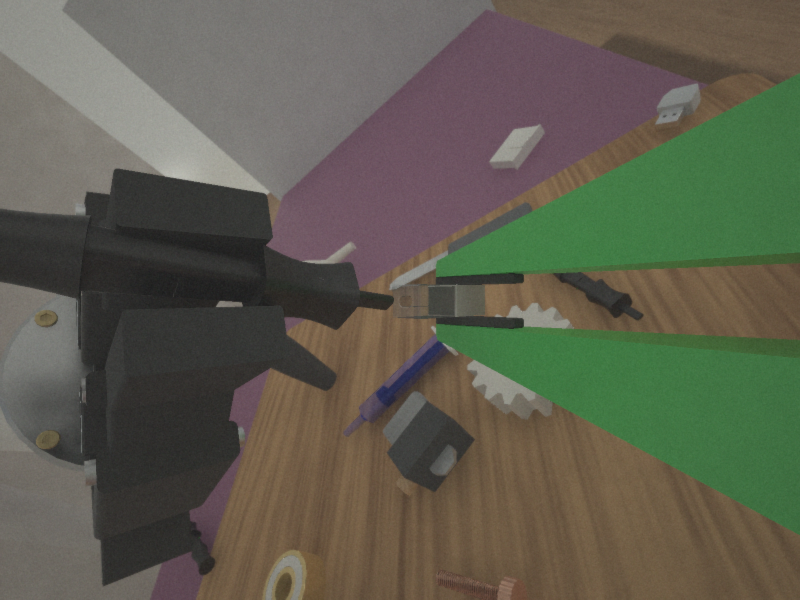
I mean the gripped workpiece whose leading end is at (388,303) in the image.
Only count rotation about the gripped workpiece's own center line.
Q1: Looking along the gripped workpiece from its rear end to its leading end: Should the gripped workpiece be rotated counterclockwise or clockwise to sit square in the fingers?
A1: Clockwise
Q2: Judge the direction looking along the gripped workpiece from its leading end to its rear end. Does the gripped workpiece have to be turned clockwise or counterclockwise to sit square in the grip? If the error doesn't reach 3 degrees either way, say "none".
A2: Counterclockwise
